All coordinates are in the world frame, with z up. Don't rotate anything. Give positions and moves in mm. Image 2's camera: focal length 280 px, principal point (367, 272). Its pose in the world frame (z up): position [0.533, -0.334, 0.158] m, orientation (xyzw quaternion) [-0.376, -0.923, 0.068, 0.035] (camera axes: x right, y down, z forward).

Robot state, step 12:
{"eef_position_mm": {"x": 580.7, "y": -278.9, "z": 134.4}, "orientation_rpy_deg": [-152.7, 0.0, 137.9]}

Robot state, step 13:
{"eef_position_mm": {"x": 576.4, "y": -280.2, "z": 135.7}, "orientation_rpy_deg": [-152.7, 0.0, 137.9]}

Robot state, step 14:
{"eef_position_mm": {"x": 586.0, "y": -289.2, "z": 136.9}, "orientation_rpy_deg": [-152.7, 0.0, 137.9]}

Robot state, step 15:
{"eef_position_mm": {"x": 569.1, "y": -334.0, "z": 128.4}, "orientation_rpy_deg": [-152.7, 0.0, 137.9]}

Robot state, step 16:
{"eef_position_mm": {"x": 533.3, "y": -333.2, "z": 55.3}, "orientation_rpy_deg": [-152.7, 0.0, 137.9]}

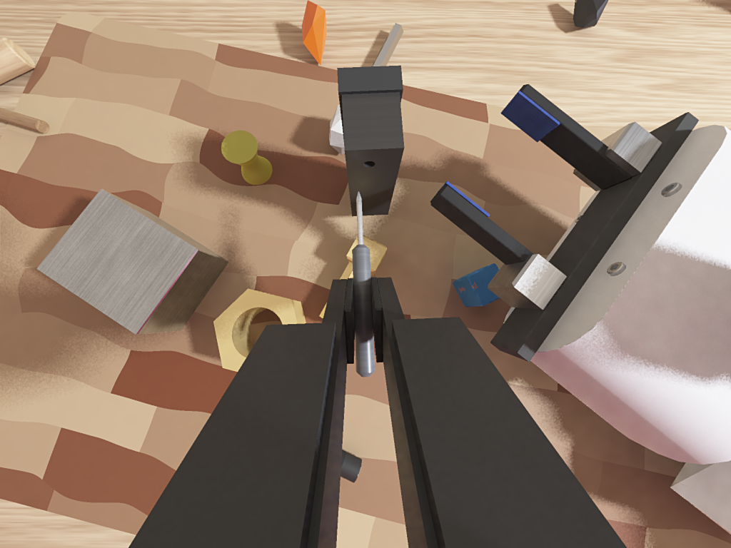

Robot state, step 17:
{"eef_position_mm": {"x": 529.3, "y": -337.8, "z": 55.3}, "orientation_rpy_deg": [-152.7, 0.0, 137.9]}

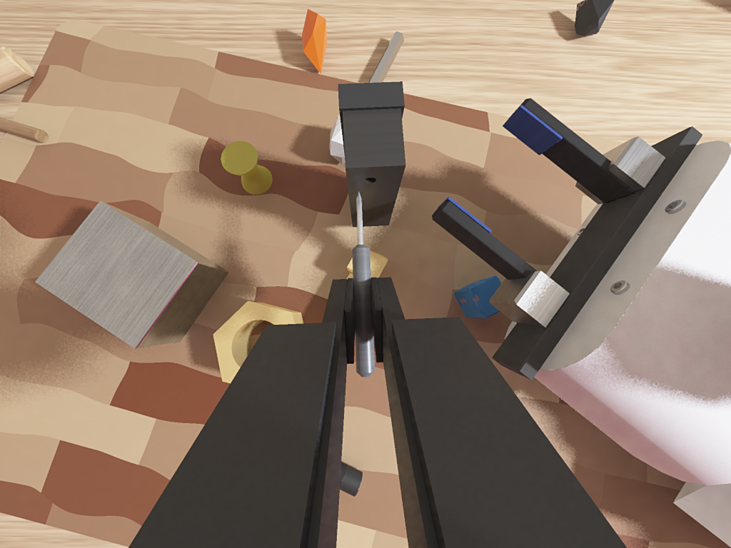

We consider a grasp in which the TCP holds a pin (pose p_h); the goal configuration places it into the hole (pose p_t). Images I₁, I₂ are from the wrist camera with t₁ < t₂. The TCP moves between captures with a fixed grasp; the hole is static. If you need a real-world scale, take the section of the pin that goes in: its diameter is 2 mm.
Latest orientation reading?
[-152.7, 0.0, 137.9]

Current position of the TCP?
{"x": 529.3, "y": -337.8, "z": 55.3}

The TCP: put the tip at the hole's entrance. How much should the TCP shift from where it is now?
{"x": -3.3, "y": 2.6, "z": 8.2}

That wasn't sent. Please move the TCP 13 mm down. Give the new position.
{"x": 529.3, "y": -337.8, "z": 42.3}

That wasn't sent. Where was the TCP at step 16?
{"x": 533.3, "y": -333.2, "z": 55.3}
